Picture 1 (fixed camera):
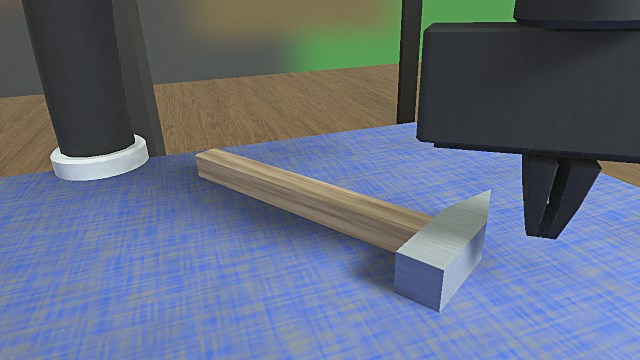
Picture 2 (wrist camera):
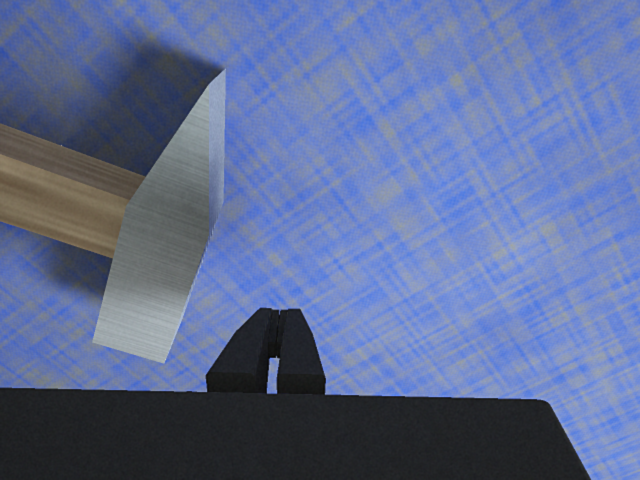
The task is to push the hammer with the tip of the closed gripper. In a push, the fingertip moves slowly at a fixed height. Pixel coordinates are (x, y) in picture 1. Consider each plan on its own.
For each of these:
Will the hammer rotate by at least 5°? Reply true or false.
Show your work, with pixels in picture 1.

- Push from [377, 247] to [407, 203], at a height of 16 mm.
Center of mass: [425, 237]
Looking along the push, its line passes 22 mm left of the center of mass.
Pushing on the left turns it clockwise.
Answer: true

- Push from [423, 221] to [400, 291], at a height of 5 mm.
Center of mass: [425, 237]
Looking along the push, its line passes 6 mm right of the center of mass.
Pushing on the right turns it counterclockwise.
Answer: true

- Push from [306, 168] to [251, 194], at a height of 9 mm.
Center of mass: [425, 237]
Looking along the push, its line passes 145 mm right of the center of mass.
Pushing on the right turns it counterclockwise.
Answer: true

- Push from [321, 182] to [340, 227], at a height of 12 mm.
Center of mass: [425, 237]
Looking along the push, its line passes 50 mm right of the center of mass.
Pushing on the right turns it counterclockwise.
Answer: true

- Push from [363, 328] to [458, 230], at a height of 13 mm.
Center of mass: [425, 237]
Looking along the push, its line passes 13 mm right of the center of mass.
Pushing on the right turns it counterclockwise.
Answer: true
